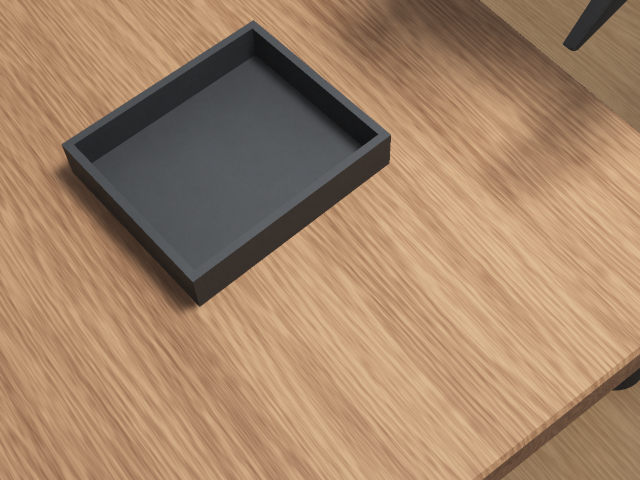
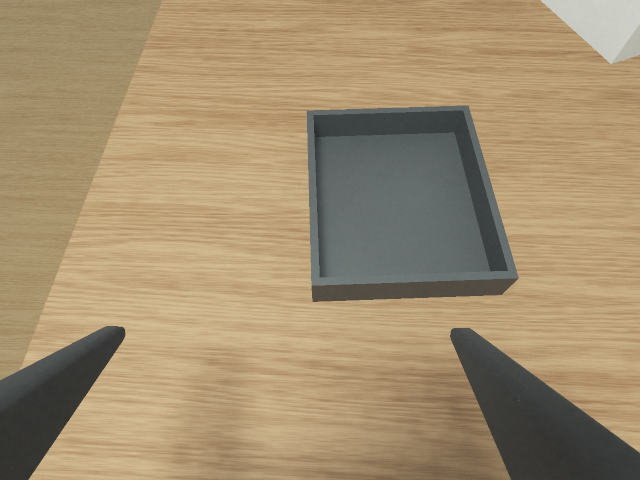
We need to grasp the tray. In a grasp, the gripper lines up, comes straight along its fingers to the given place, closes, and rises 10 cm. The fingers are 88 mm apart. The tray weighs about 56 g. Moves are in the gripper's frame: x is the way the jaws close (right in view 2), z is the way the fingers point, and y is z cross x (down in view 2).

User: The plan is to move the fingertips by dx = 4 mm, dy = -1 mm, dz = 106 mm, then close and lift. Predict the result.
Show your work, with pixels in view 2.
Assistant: Open fingertips: (227, 229) and (397, 229)
Their height above the table: 15 mm
Way in: clear.
The fingers overlap it by 12 mm from their tips.
Width at the pads: 4 mm
Once gripped, the pads press on it head-on.
Weight: about 56 g
Center of mass: (395, 200)
The pads can hold that.
Answer: It's held firmly, and lifts cleanly.
